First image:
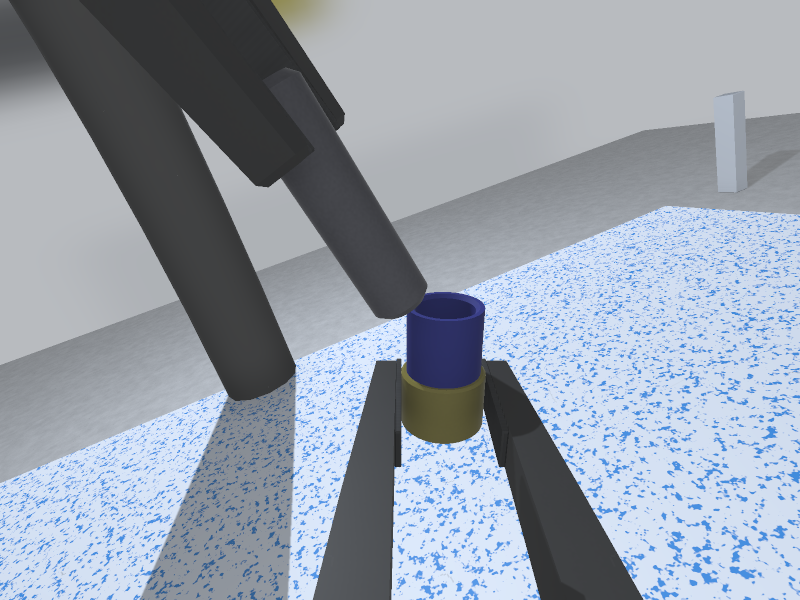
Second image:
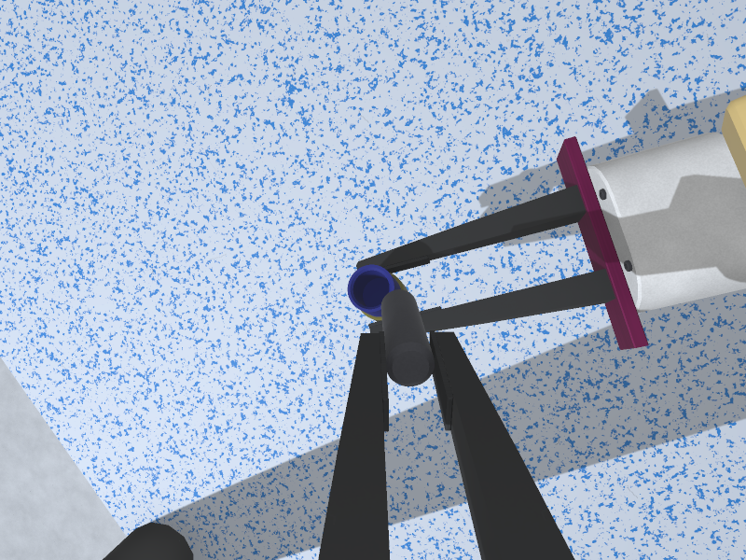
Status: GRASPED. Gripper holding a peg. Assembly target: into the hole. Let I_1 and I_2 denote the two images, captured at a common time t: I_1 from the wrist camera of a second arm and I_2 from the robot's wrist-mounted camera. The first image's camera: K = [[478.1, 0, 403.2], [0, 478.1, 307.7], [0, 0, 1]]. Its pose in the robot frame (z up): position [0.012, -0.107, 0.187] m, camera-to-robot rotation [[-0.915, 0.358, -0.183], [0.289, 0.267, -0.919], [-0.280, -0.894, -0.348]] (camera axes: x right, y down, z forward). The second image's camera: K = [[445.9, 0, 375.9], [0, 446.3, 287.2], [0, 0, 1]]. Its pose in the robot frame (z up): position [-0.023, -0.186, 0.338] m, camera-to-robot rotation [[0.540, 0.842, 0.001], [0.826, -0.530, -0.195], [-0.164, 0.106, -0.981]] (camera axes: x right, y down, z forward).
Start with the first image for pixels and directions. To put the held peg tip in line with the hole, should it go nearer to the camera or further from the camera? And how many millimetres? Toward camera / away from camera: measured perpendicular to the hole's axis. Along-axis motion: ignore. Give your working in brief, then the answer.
The first image: tip at [404, 304], hole at [445, 305]
The second image: tip at [398, 305], hole at [370, 288]
Let g be the gap along the axis, d the offset away from the first image's camera, and s the offset to the right in the first image
s ≈ -11.1 mm
In the first image it looks -0.1 mm out along the axis: 0.93 g + 0.37 d + 0.02 s = -0.1
In the second image it looks -1.4 mm across the axis (down is positive): 0.73 d - 0.68 s = -1.4
Solving: g = 5.0 mm, d = -12.3 mm
So: 12.3 mm further

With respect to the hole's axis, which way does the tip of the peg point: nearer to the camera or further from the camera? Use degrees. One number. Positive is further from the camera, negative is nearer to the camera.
+9

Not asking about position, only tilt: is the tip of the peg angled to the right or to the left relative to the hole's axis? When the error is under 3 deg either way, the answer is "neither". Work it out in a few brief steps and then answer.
Tip at [404, 304]
30 mm back along its center line: [340, 204]
If it were straight, that would be at [404, 184]
The difference has a component of 62.7 px to the left
At about 4.3 px/mm, that's 62.7 / 4.3 = 14.6 mm
Its tail end leans asin(14.6 / 30) = 29° that way, so its tip points to the right
So: right

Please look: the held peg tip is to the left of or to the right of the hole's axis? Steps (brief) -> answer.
Tip at [404, 304], hole at [445, 305]
Gap along the axis ≈ 5.0 mm
Pushed straight in, it lands at [404, 322]
Its miss has a component of 41.0 px to the left
Scale that way ≈ 3.68 px/mm
Offset = 41.0 / 3.68 = 11.1 mm
So: left
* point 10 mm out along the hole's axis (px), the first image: [446, 271]
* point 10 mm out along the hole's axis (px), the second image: [365, 284]
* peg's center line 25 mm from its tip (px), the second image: [402, 326]
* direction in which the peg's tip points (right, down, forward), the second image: [-0.02, -0.29, 0.96]
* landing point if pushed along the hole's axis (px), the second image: [400, 306]
